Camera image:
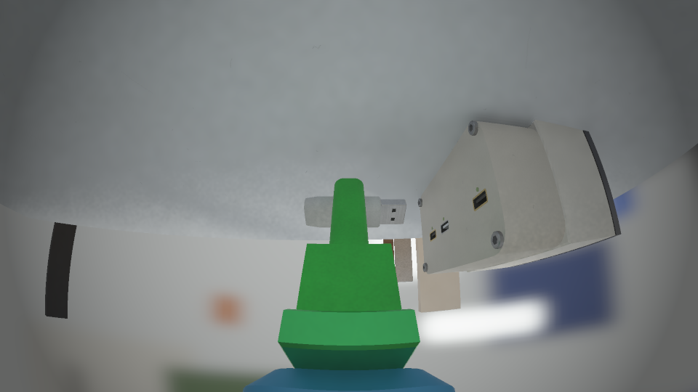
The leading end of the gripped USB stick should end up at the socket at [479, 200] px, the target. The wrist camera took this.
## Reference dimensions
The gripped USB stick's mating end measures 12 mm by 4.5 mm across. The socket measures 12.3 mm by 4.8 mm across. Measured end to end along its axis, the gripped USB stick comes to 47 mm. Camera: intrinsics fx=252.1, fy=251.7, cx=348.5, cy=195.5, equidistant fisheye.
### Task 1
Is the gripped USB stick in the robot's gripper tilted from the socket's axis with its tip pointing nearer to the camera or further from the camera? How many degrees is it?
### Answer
0°

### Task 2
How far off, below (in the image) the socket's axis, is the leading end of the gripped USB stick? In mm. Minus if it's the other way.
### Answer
5

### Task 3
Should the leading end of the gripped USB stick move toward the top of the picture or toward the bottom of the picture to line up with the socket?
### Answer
up

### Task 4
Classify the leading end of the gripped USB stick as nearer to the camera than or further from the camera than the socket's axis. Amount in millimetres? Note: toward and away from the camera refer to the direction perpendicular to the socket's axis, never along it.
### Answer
18 mm further

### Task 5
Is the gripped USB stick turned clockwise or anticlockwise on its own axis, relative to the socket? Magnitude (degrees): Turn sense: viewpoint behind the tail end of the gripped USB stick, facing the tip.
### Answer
34° anticlockwise
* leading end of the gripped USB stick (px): x=404, y=211
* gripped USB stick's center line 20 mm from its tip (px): x=362, y=212
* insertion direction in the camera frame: [1.00, 0.00, 0.00]
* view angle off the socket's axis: 60°
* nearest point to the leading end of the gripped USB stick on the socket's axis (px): x=413, y=200
